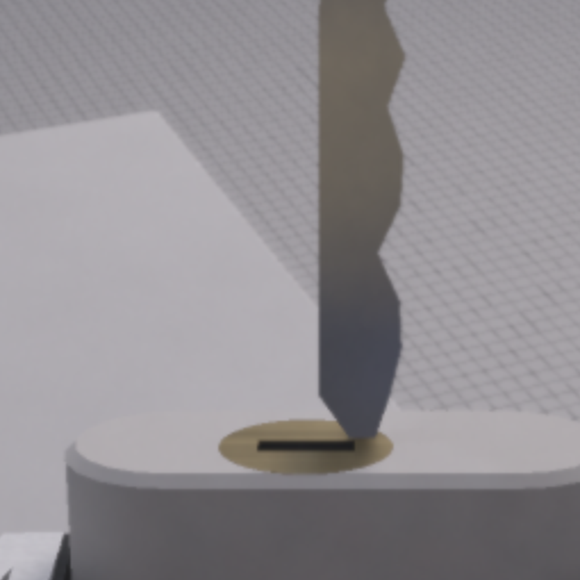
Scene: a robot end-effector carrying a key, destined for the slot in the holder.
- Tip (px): (362, 435)
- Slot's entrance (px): (306, 446)
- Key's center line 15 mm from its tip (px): (363, 220)
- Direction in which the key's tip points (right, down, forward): [0.00, 0.98, 0.19]

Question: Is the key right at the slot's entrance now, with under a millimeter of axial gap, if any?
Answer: Yes
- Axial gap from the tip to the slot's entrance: 0 mm
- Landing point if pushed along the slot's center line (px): (362, 439)

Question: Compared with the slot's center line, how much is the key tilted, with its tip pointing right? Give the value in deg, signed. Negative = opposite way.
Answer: -0.3

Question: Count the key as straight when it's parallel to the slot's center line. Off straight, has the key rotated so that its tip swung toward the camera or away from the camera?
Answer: Toward the camera

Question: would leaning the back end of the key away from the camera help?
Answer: no

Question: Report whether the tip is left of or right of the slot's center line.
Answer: Right

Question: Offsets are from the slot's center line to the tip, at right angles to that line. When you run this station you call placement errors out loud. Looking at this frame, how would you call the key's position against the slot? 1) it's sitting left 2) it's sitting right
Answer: 2

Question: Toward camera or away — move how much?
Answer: 1 mm toward the camera.

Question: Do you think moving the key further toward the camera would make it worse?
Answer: No
